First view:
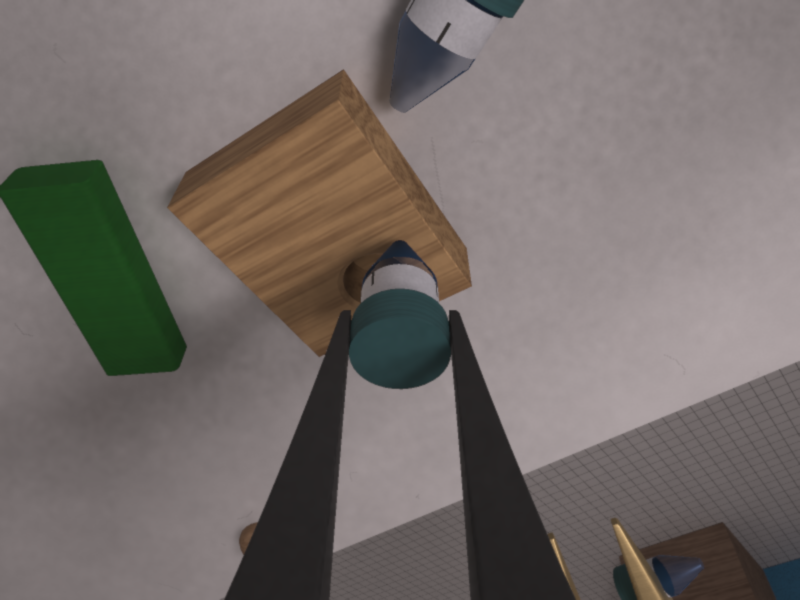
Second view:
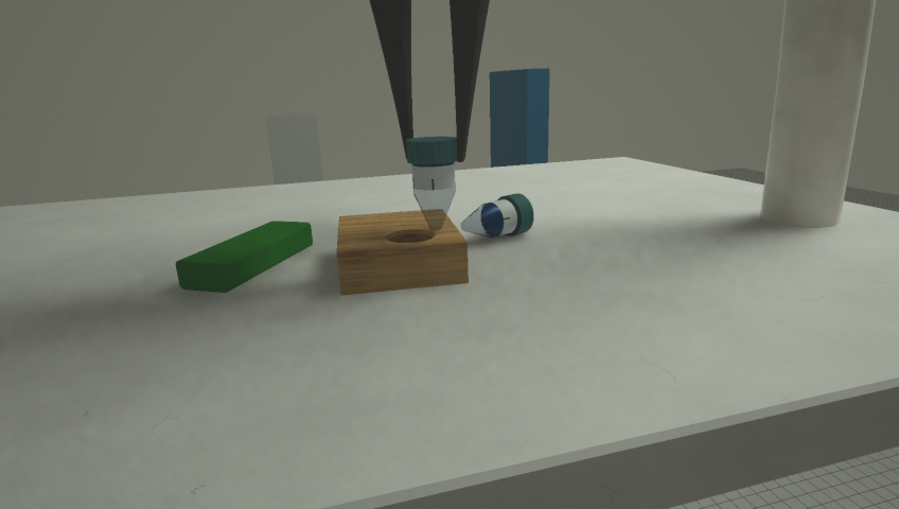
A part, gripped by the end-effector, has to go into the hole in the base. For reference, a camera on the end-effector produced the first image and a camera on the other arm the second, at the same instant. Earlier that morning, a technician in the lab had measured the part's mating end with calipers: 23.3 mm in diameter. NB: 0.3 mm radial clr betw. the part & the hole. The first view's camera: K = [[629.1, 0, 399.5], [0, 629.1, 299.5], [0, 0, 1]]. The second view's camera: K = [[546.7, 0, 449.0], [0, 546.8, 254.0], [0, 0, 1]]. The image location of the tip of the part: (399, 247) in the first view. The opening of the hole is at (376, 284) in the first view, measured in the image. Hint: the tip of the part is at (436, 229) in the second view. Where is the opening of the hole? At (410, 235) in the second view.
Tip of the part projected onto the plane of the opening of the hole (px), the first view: (399, 246)

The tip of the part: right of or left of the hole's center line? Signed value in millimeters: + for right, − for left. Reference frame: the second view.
14.4

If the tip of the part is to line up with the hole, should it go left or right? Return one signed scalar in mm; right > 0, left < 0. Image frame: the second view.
-14.4

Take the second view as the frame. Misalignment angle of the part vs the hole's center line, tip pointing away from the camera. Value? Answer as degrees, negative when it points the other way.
0
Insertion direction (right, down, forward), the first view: [0.00, -0.65, 0.76]
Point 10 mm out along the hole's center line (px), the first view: (375, 303)
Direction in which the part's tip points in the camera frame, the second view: [0.04, 0.95, 0.30]
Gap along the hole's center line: 0.2 mm

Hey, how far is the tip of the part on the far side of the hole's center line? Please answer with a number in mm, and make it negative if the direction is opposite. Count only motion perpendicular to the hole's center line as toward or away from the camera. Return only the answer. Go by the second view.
11.1

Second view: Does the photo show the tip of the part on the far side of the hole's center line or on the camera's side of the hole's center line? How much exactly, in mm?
Far side, 11.1 mm
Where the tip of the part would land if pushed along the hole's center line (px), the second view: (436, 229)
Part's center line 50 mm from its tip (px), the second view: (431, 139)
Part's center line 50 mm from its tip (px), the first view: (399, 354)

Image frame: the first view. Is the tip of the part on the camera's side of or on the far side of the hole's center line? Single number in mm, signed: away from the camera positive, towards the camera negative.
-16.5

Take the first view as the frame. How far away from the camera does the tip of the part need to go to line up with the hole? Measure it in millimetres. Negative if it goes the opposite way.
16.5
